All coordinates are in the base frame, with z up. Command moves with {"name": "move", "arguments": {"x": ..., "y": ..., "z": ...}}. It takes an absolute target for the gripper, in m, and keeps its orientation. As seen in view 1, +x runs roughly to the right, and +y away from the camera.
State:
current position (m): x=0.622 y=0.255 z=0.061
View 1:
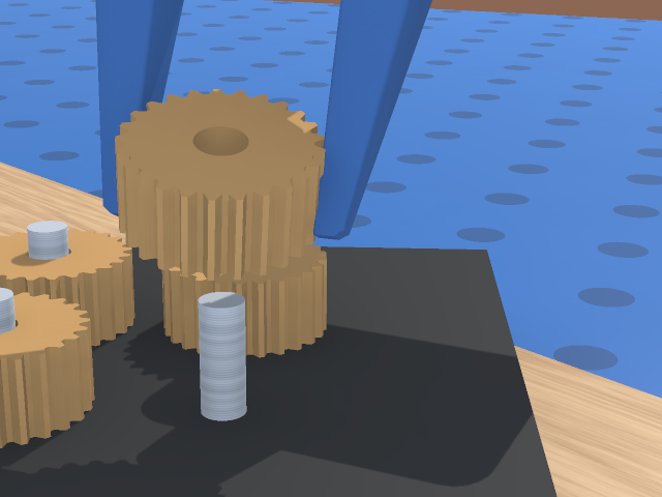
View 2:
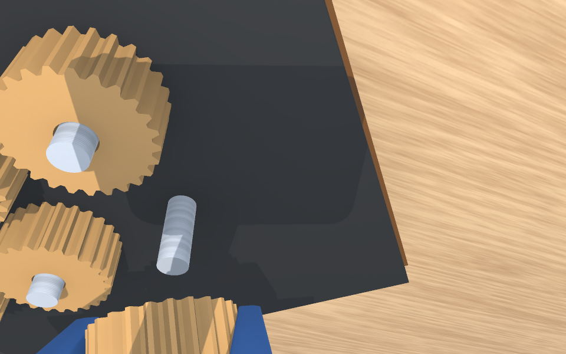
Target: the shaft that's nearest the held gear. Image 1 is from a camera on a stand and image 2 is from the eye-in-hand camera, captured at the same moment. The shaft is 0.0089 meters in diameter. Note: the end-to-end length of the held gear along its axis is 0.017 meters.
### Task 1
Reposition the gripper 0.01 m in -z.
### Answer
{"name": "move", "arguments": {"x": 0.622, "y": 0.255, "z": 0.051}}
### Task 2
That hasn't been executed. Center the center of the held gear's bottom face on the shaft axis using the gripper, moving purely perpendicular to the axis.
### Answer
{"name": "move", "arguments": {"x": 0.622, "y": 0.255, "z": 0.061}}
